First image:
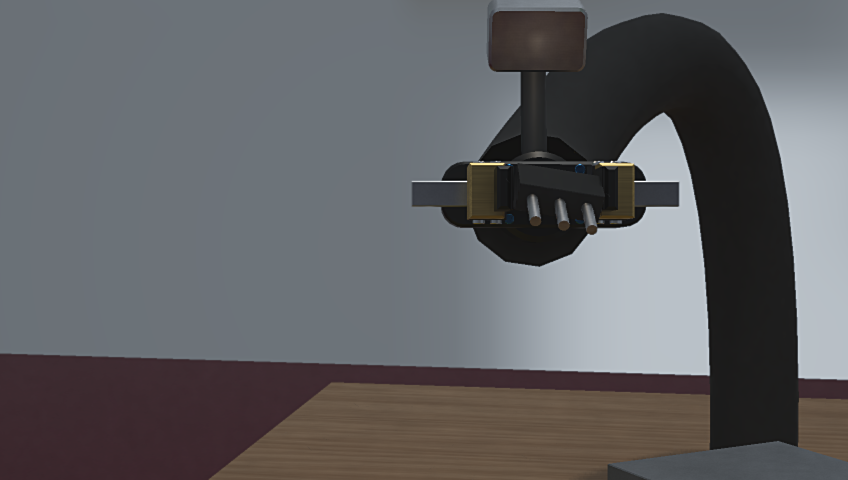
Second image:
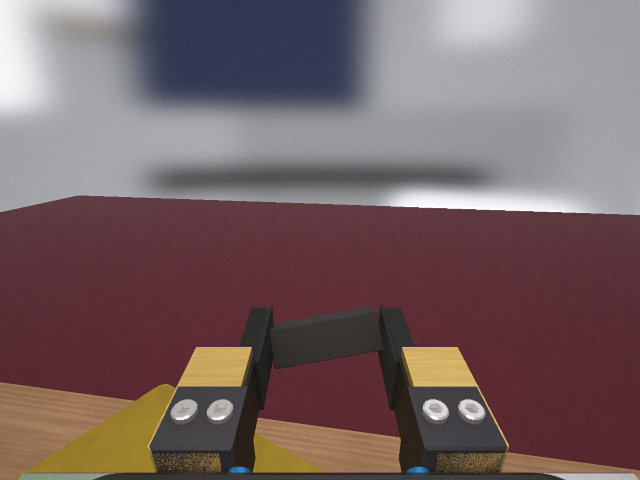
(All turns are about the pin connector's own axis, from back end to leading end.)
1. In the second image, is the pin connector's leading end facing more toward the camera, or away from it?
away

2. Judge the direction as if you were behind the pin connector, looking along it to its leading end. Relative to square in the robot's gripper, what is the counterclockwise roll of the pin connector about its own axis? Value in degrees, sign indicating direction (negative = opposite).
10

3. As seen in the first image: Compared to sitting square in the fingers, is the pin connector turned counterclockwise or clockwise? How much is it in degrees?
clockwise, 10°
